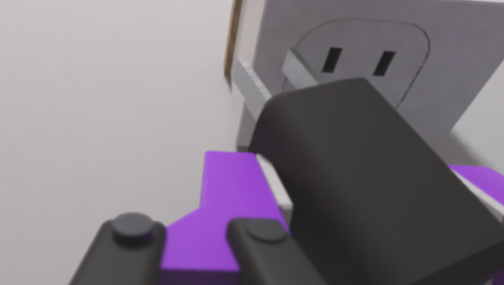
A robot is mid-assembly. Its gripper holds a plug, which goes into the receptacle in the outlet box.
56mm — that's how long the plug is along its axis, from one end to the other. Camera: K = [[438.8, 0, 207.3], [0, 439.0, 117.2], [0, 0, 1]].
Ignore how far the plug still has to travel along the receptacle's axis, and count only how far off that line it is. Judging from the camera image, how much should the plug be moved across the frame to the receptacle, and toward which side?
21 mm toward the right
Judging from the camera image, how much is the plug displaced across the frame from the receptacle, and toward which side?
21 mm toward the left
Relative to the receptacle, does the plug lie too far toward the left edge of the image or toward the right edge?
It lies too far toward the left edge.
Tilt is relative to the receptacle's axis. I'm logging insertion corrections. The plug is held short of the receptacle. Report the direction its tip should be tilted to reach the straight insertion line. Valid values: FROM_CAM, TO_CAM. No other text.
FROM_CAM
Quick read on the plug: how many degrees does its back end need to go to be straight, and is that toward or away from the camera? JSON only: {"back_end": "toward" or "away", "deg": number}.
{"back_end": "toward", "deg": 10.5}
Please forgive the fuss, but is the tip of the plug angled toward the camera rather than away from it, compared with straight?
Yes
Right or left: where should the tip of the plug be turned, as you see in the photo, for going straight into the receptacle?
right
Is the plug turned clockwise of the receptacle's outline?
Yes.
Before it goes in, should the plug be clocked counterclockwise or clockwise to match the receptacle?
counterclockwise
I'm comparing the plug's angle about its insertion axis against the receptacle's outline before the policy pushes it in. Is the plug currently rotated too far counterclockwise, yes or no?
No.
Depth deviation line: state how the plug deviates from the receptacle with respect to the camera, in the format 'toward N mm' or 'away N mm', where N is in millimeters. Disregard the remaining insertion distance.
toward 12 mm
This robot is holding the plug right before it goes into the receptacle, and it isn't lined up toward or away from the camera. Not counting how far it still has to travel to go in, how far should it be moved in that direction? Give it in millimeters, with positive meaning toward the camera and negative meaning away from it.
-12 mm
